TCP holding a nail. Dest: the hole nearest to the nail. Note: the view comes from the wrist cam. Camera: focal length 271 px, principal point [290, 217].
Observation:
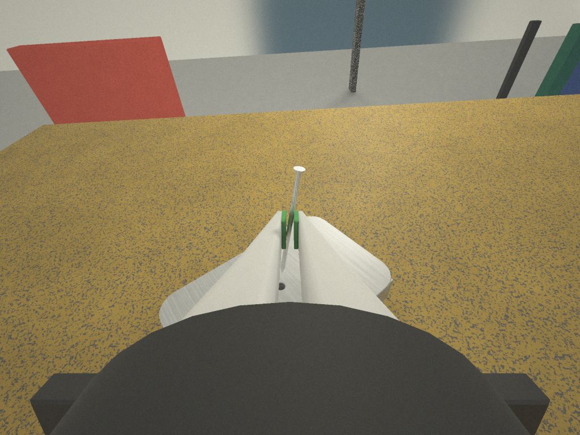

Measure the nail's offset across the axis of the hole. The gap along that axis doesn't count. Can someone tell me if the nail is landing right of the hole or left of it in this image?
It's landing right of it.

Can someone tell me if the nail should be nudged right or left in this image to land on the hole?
It should be nudged left.

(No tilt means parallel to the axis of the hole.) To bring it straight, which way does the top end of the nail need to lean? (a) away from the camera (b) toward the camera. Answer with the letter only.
b

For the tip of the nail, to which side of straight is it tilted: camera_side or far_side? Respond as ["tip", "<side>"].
["tip", "camera_side"]

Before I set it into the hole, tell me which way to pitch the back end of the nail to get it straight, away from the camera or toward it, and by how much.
Toward the camera by 7°

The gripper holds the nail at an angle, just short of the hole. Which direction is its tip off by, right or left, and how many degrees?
Left, 12 degrees

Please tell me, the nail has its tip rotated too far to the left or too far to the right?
Too far to the left.

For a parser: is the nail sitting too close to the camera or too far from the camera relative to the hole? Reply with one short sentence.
It is too far from the camera.

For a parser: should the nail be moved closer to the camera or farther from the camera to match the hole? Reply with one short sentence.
It should be moved closer to the camera.
